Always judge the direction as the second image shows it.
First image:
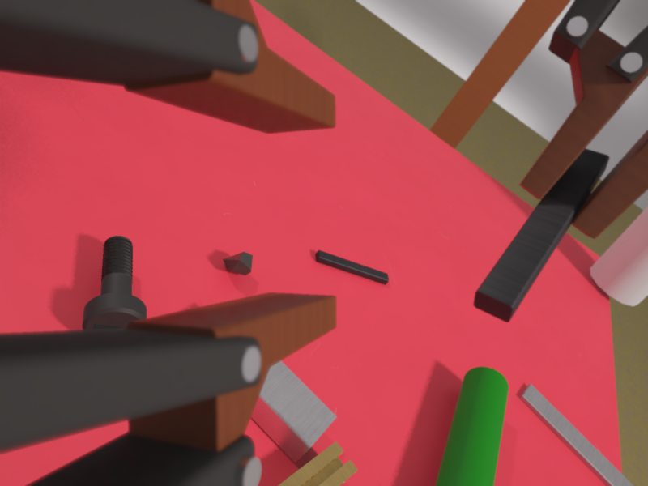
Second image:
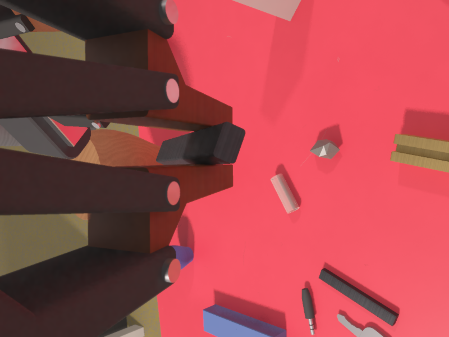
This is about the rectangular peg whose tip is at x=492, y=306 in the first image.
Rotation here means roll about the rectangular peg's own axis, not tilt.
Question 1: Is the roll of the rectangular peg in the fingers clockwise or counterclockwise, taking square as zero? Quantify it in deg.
22° clockwise

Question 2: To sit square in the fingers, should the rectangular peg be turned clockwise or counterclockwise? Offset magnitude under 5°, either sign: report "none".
Counterclockwise

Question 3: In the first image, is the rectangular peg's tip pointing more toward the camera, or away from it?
Toward
